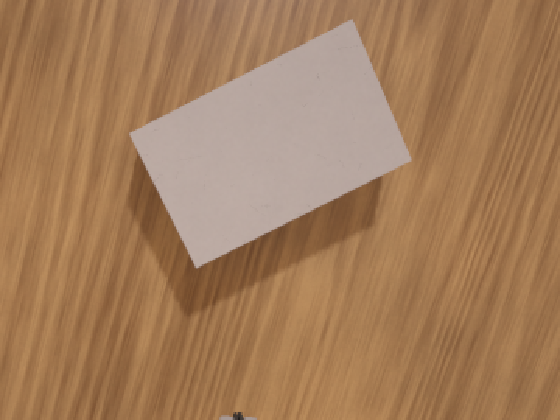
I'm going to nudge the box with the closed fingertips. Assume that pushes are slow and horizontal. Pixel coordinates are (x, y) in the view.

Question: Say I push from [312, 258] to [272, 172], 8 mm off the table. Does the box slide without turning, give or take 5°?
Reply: Yes
